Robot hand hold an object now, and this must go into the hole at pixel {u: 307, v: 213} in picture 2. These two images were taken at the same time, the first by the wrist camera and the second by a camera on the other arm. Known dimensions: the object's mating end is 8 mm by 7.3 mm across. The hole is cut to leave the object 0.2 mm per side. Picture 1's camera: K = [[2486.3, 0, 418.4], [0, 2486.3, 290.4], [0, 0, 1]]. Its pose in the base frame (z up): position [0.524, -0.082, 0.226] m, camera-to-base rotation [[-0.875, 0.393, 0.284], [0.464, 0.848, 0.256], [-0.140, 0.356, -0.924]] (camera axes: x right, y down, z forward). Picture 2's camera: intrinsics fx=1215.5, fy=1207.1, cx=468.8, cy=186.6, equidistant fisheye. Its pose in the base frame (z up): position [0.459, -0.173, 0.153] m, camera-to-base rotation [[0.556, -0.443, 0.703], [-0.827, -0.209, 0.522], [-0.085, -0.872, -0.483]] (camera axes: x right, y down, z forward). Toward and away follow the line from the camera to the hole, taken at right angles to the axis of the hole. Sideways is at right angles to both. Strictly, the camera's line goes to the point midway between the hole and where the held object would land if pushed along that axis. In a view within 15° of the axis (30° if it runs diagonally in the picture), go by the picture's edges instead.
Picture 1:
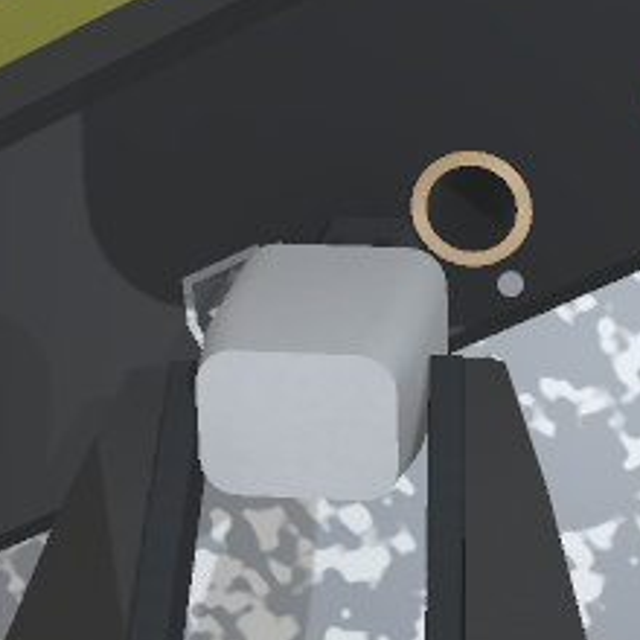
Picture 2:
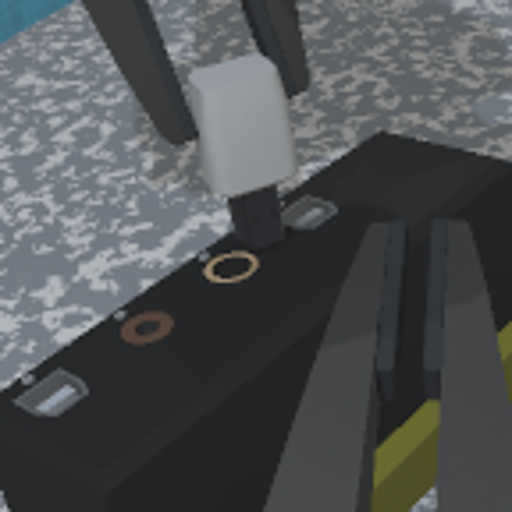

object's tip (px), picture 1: (372, 261)
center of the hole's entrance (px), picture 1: (247, 311)
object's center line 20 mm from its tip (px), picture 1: (327, 360)
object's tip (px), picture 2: (262, 236)
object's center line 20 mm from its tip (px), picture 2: (243, 133)
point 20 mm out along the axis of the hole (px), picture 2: (290, 113)
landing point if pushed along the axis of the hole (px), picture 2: (264, 243)
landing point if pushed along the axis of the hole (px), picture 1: (375, 255)
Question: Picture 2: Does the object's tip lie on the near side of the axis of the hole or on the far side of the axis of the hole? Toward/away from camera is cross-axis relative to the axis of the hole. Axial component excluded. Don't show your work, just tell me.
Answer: near side
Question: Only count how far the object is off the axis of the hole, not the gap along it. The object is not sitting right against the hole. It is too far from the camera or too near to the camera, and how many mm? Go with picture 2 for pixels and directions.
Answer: Too near to the camera, by 8 mm.
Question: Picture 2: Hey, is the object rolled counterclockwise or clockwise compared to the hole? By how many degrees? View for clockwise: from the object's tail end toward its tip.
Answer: 27 degrees clockwise
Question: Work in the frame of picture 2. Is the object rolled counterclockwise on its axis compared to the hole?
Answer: no
